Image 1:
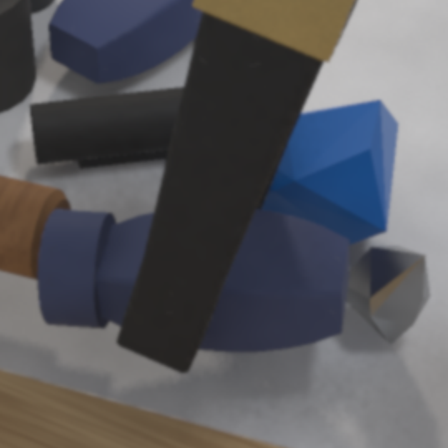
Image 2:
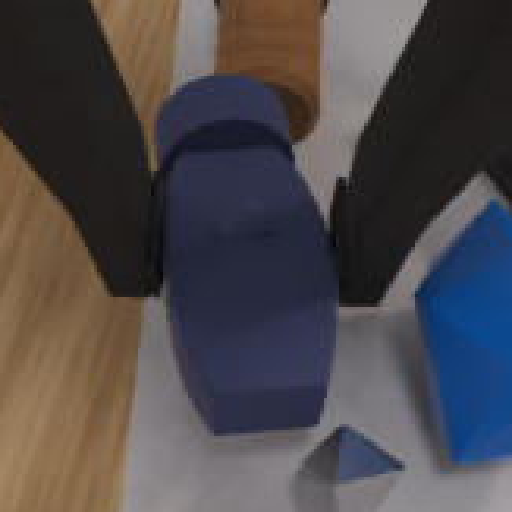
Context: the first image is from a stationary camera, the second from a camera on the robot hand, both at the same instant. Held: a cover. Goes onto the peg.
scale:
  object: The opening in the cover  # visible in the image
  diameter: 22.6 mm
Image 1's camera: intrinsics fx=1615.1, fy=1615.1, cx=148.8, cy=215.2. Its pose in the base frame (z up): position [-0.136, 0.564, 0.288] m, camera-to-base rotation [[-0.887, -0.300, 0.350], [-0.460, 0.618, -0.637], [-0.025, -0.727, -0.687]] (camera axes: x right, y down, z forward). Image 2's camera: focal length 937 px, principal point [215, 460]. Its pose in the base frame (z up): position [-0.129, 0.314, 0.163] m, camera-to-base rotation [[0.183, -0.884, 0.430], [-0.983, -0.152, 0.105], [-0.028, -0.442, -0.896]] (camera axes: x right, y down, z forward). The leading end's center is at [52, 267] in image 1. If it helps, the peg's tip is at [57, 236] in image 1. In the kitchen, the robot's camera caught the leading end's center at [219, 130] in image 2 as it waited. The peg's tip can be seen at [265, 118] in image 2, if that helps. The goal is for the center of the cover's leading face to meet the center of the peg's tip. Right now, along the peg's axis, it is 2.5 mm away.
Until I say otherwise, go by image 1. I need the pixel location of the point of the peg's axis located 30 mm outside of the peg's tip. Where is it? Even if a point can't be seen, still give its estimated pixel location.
[177, 265]

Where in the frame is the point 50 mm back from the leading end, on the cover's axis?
[267, 281]

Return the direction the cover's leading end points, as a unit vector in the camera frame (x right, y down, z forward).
[-0.98, -0.06, 0.19]

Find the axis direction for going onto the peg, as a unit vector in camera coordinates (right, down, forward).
[-0.94, -0.22, 0.27]

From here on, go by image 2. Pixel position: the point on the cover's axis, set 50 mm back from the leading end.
[253, 326]

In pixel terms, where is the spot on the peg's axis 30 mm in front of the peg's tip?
[259, 237]

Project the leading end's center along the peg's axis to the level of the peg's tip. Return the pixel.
[220, 120]

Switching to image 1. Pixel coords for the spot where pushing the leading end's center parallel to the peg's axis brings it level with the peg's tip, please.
[42, 264]

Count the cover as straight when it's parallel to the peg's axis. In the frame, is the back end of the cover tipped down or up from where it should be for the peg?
up

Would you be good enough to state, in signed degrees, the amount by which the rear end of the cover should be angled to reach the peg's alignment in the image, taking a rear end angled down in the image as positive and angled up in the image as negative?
+9.8°

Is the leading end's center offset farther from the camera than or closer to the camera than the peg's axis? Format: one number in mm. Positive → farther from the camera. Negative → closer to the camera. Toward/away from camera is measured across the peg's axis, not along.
-6

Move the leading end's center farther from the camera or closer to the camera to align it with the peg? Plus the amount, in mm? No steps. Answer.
farther, 6 mm

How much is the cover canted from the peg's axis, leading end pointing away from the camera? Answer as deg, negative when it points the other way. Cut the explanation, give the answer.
-4.1
